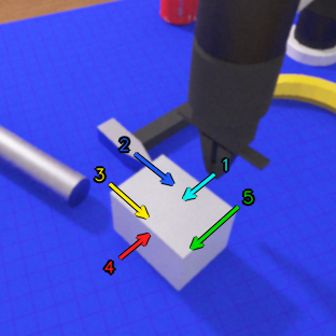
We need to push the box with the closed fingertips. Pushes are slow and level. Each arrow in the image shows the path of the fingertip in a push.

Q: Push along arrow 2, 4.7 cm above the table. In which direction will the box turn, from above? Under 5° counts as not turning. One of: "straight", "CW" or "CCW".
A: CW

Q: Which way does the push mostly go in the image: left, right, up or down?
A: right
